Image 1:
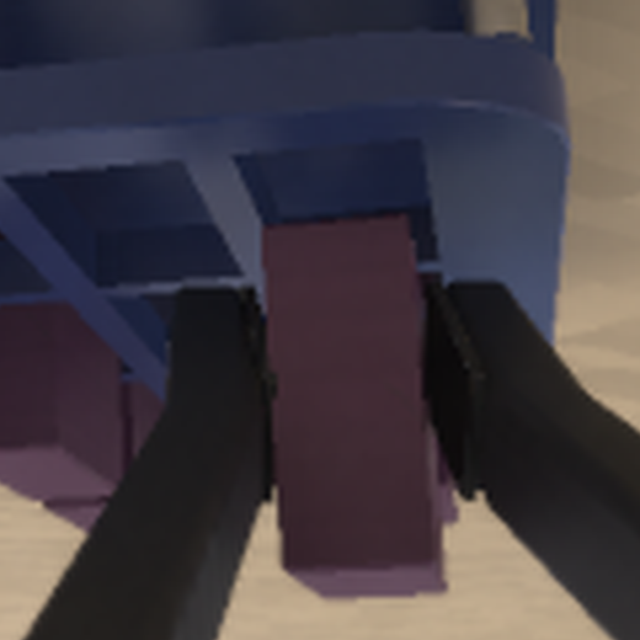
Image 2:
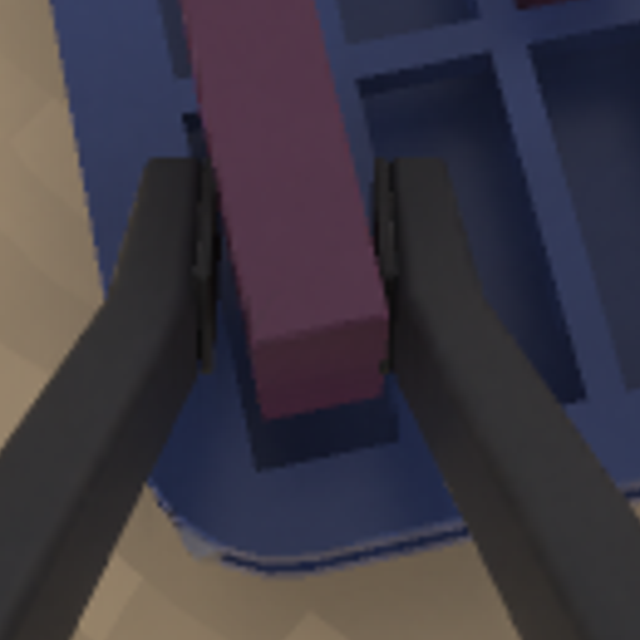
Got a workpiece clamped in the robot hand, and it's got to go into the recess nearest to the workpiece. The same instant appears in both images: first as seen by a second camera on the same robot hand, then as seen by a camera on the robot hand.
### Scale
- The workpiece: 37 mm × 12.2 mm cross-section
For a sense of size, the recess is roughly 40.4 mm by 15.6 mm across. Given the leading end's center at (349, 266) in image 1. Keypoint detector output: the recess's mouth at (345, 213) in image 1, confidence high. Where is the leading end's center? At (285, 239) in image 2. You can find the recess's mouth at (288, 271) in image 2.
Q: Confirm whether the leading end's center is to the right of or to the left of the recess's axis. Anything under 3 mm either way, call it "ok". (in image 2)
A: ok

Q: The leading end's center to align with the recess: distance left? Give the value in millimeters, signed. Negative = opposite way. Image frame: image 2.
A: -0.2

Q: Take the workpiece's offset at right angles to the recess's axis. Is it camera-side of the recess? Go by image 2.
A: No.

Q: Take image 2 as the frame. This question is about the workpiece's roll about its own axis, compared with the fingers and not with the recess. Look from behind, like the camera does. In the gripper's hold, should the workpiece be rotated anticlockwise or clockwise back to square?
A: It should be rotated clockwise by 12 degrees.

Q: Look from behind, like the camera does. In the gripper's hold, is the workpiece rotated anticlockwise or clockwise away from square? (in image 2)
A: It's rotated anticlockwise by 12 degrees.

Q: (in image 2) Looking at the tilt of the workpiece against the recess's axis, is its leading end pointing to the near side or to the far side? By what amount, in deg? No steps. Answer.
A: near side, 2°

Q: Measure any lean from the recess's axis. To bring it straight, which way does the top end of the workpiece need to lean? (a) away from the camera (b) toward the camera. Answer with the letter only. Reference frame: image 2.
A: b
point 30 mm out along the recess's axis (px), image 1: (368, 542)
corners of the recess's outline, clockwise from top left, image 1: (231, 155), (421, 137), (439, 261), (285, 273)
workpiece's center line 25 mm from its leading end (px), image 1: (369, 539)
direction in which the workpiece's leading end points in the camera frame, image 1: [-0.03, -0.97, 0.26]
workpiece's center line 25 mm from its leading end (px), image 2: (279, 153)
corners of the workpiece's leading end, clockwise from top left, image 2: (200, 96), (301, 76), (375, 393), (266, 416)
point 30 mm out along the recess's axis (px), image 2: (285, 180)
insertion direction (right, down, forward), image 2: [0.01, 0.37, 0.93]
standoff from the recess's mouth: 4.4 mm
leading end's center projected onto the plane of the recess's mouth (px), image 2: (285, 251)
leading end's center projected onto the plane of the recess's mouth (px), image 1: (346, 220)

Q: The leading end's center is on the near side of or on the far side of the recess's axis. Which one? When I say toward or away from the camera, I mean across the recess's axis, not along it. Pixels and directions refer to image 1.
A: far side
